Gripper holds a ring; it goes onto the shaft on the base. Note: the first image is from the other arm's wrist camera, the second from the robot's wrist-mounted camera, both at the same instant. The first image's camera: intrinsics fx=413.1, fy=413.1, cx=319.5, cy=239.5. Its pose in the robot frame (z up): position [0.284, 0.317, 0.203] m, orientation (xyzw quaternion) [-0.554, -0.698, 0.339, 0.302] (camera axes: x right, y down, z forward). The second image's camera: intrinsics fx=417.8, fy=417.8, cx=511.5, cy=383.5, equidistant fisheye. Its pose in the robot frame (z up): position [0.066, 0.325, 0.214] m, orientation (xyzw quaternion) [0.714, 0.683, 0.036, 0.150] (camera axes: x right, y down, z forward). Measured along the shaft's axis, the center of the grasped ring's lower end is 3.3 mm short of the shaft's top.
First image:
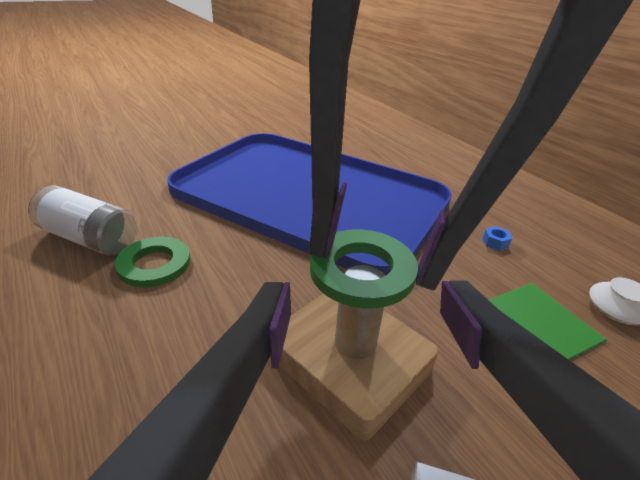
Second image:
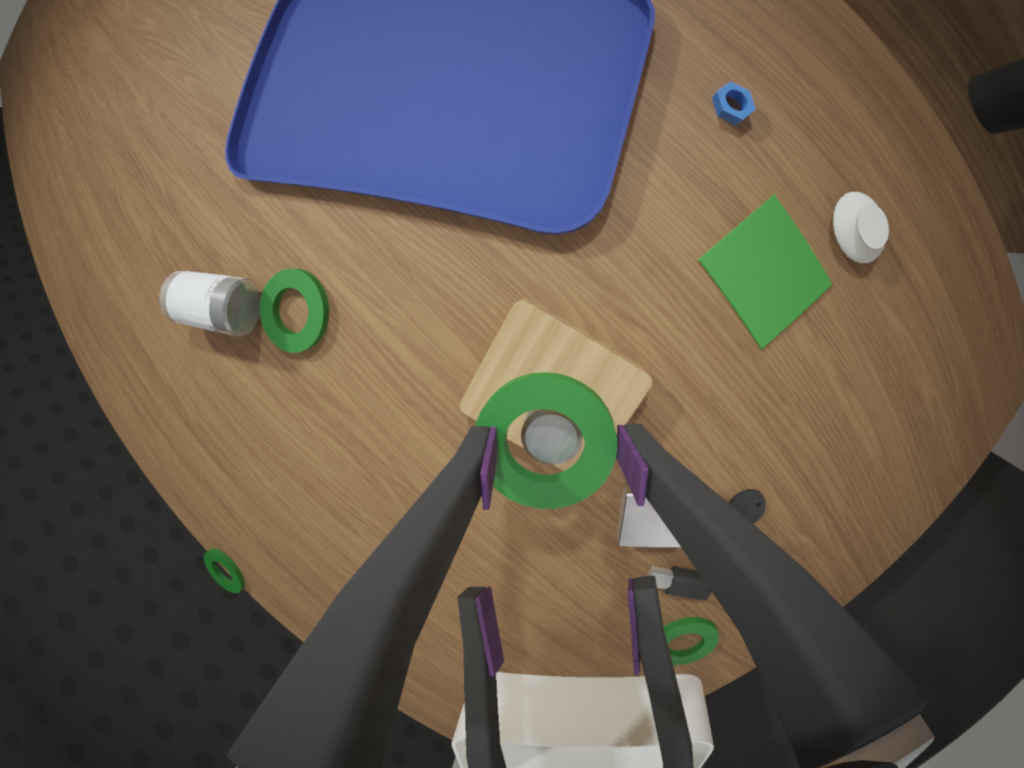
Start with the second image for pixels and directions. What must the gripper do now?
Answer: Shift the ring 2.0 mm right. Then slide it straight on.
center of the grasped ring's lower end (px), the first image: (362, 270)
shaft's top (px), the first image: (364, 277)
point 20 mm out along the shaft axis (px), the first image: (369, 245)
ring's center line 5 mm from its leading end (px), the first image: (363, 263)
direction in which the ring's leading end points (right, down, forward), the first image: [-0.04, 0.81, 0.59]
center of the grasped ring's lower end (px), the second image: (545, 439)
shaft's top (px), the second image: (551, 439)
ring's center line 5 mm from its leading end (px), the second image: (544, 445)
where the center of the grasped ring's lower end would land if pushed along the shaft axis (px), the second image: (546, 436)
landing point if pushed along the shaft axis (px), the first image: (361, 275)

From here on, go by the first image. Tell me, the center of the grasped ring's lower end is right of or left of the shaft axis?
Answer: left

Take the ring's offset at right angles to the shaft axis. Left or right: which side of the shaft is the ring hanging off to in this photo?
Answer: left
